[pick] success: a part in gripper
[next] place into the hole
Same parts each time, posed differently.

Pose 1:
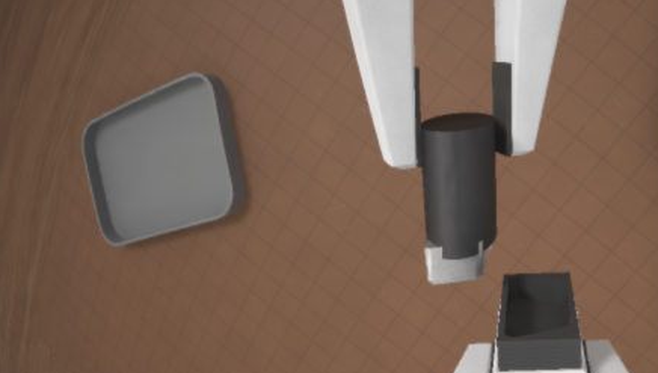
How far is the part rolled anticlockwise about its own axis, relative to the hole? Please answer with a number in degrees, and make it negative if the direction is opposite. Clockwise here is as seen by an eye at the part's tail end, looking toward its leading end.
-2

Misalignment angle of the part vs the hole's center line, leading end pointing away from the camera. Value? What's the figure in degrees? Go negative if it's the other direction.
2

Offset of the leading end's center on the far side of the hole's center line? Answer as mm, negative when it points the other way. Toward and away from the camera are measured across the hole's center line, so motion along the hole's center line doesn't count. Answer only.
15.5

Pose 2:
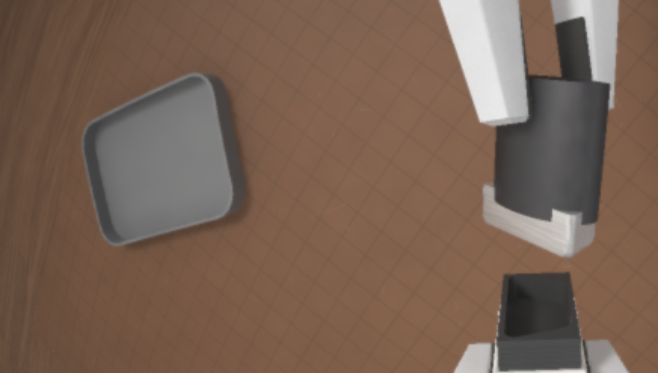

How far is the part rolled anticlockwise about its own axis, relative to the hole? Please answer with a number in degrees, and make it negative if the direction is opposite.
40

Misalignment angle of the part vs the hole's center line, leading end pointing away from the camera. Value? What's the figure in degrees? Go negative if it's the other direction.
0

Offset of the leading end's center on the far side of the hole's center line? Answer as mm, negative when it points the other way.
3.8

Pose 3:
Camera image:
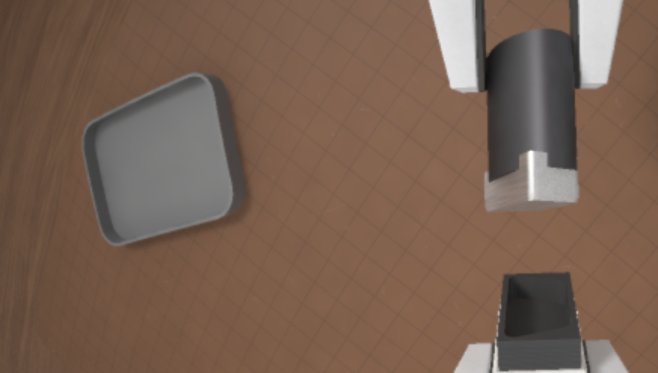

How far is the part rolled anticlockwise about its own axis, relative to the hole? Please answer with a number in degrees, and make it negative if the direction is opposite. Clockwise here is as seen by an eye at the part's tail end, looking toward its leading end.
22

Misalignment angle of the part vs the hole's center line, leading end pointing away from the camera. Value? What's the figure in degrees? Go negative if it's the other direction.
-21

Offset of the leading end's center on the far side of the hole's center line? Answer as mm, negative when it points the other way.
-0.6

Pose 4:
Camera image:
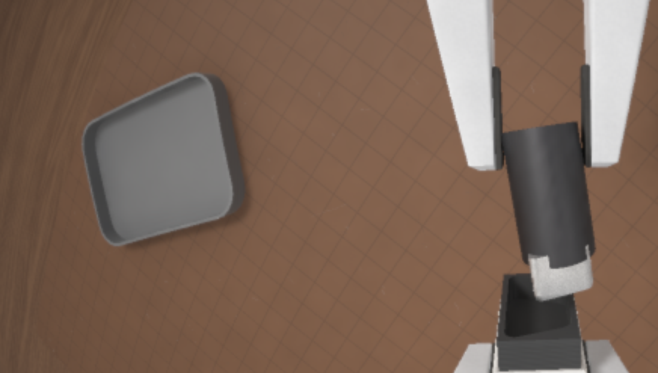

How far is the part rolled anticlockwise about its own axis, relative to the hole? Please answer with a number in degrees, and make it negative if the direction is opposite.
0

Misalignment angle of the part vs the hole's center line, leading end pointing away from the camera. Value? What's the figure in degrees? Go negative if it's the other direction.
-8

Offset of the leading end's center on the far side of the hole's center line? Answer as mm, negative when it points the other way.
2.1
